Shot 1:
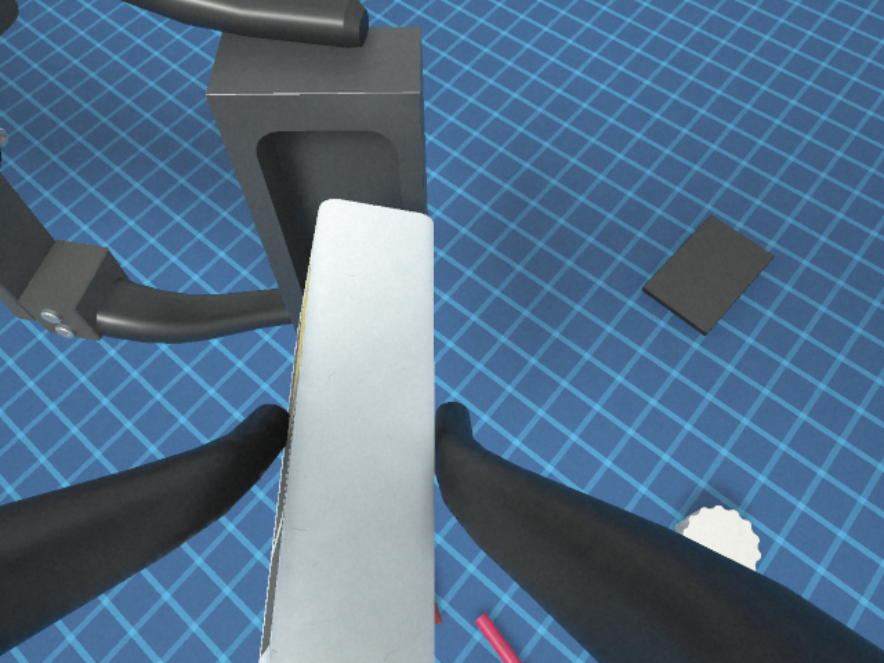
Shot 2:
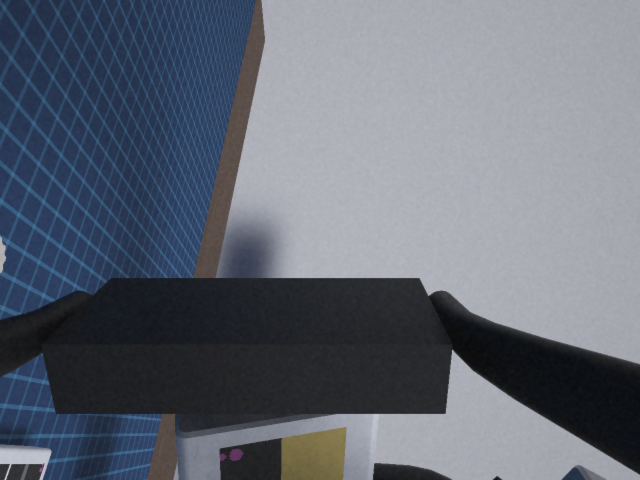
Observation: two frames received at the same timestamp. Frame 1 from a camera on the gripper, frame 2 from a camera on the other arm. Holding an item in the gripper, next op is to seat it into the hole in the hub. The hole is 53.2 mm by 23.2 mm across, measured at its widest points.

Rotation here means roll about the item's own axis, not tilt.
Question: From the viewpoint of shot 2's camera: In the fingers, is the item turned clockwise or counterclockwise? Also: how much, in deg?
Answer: counterclockwise, 16°
